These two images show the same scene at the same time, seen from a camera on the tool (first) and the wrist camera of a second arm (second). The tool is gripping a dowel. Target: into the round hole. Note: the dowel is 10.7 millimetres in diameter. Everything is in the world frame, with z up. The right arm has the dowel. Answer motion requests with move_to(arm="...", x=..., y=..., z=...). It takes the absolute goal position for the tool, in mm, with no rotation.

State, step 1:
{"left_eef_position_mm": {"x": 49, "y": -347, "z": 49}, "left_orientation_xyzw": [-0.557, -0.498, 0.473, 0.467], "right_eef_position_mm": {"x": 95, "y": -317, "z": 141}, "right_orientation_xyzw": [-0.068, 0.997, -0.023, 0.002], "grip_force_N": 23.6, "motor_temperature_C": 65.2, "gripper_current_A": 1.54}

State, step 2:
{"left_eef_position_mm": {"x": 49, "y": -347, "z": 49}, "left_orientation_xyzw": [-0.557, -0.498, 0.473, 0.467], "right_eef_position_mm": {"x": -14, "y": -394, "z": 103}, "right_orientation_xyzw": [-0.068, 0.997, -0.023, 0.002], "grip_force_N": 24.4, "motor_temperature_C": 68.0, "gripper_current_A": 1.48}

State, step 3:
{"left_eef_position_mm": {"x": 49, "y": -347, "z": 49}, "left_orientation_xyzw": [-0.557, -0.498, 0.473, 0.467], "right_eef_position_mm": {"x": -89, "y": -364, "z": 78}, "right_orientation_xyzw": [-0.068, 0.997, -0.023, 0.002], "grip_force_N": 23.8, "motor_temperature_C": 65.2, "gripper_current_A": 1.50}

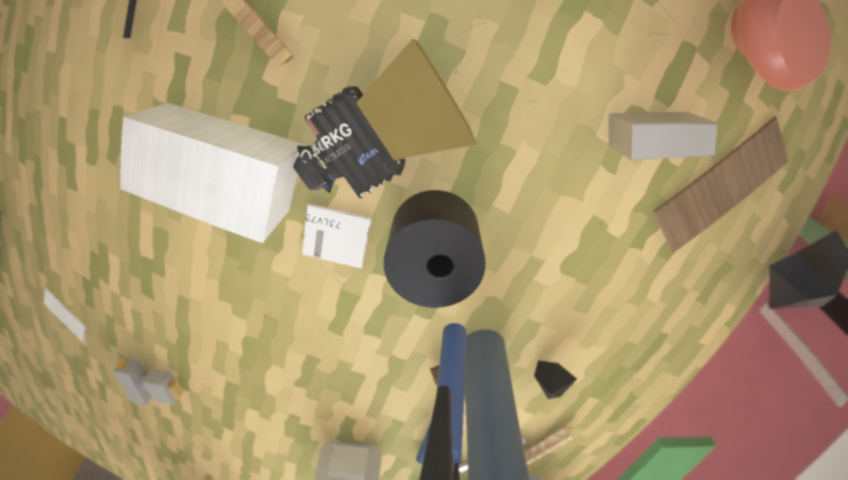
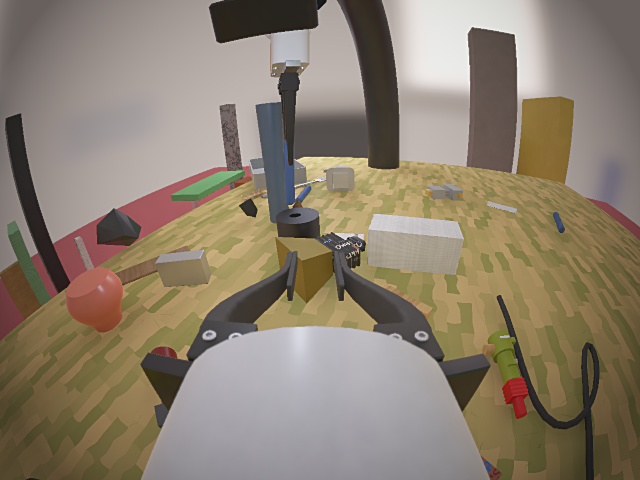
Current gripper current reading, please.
1.50 A
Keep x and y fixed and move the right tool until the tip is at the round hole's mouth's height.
move_to(arm="right", x=-89, y=-364, z=78)
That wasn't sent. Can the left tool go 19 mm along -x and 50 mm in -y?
move_to(arm="left", x=30, y=-397, z=49)
